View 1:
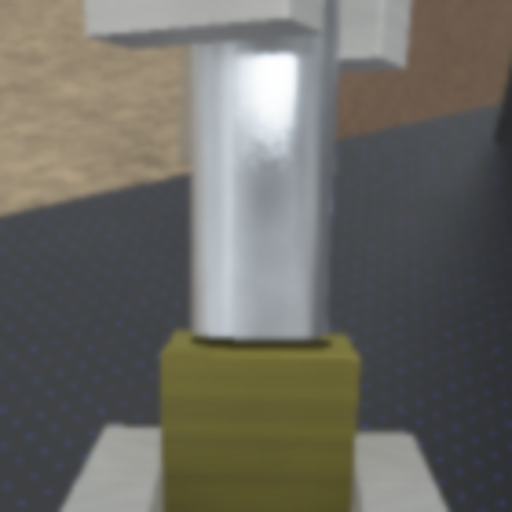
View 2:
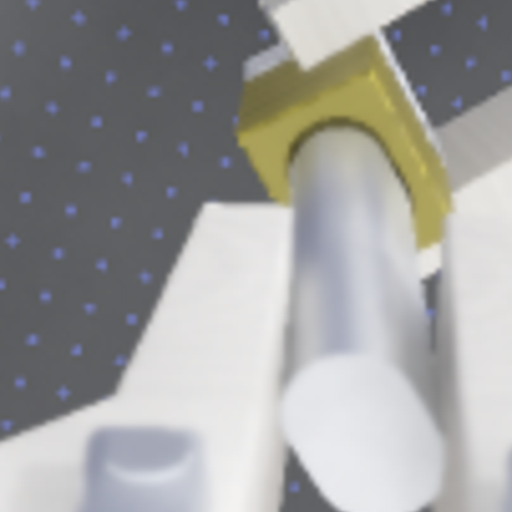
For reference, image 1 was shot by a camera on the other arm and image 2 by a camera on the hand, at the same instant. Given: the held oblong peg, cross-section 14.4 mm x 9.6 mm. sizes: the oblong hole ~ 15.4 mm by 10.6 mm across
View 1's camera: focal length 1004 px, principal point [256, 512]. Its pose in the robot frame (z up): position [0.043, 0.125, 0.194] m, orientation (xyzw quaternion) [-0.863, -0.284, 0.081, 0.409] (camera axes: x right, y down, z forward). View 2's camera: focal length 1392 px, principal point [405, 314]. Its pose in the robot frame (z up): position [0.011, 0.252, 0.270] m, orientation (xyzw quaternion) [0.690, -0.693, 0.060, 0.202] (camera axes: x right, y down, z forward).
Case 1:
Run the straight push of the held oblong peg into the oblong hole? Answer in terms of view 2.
Yes. It's lined up and straight, so push it straight in.

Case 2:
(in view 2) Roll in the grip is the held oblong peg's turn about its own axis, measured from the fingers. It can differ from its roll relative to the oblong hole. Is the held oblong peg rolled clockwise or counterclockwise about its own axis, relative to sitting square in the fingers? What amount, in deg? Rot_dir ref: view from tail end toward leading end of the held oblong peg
counterclockwise, 29.7°
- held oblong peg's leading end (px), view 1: [259, 331]
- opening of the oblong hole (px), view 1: [261, 341]
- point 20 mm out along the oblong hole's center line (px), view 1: [266, 143]
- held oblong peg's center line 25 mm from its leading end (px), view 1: [265, 77]
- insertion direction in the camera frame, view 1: [-0.02, 0.95, 0.31]
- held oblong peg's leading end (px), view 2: [351, 193]
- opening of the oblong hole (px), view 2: [350, 187]
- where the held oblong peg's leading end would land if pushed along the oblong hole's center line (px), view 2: [351, 189]
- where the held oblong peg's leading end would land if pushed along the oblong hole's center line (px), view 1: [258, 341]

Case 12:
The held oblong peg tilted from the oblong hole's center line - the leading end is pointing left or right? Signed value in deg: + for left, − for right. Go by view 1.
0.0
